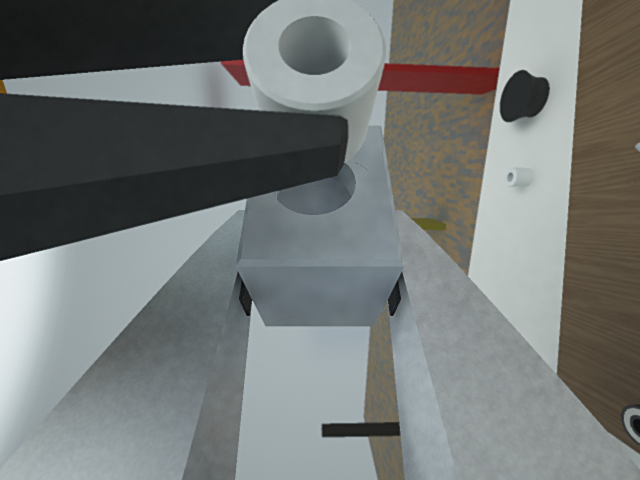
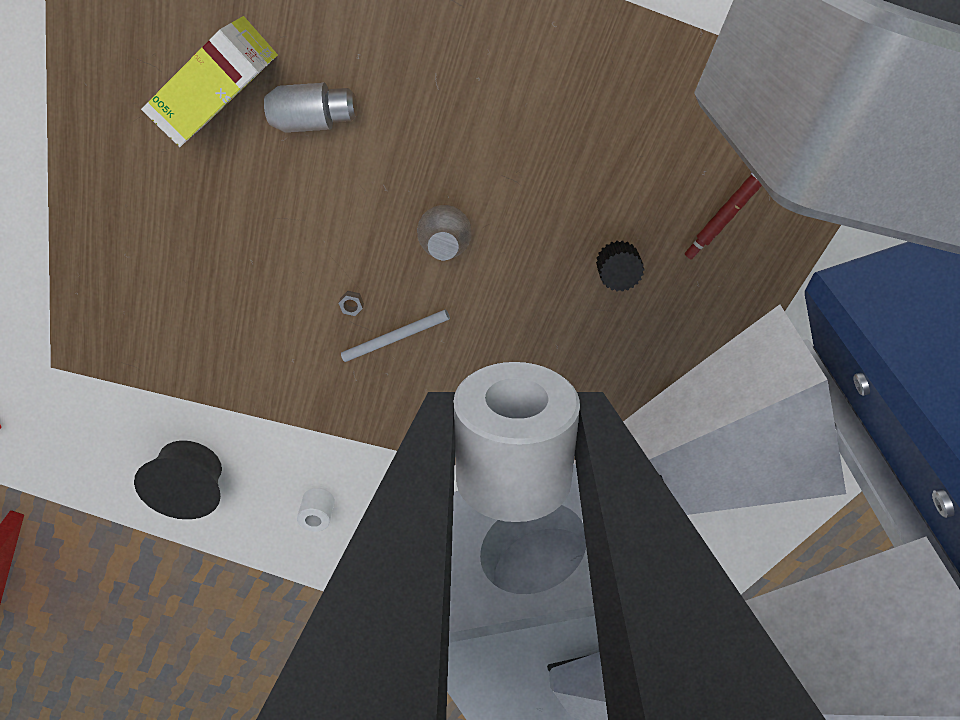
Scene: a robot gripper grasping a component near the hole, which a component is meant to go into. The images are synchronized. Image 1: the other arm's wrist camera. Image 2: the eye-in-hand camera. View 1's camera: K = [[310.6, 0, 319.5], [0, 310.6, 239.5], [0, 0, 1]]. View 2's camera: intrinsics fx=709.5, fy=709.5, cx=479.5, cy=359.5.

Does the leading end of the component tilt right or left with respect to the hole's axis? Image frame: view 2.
left
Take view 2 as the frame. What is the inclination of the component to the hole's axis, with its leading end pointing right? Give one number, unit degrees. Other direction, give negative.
-17.6
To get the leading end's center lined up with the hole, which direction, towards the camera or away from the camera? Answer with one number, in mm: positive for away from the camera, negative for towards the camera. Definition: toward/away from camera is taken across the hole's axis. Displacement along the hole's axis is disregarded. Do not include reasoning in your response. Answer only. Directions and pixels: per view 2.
-0.4
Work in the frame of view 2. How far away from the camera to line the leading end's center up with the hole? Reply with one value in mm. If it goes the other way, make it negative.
-0.4
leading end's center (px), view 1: (315, 123)
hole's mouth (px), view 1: (313, 181)
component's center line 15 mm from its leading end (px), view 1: (315, 73)
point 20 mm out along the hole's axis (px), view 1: (312, 122)
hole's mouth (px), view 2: (532, 545)
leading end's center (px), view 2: (513, 476)
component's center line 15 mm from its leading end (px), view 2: (515, 422)
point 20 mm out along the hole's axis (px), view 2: (506, 486)
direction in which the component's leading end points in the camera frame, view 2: [0.00, 0.80, 0.60]
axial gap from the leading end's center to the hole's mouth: 21.2 mm
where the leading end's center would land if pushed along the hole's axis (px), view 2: (540, 540)
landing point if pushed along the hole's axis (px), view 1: (316, 186)
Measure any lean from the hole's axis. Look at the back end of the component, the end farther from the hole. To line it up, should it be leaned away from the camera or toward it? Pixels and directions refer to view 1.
Away
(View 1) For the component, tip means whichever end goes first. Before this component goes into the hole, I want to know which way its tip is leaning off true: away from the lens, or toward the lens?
Away from the lens
